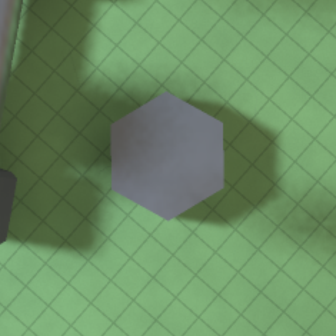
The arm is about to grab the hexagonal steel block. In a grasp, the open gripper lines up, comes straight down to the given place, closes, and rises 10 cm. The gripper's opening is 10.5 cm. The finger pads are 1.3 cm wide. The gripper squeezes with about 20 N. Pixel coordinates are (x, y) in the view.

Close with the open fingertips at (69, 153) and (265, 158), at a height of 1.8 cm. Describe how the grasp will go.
It's held firmly, and lifts cleanly.
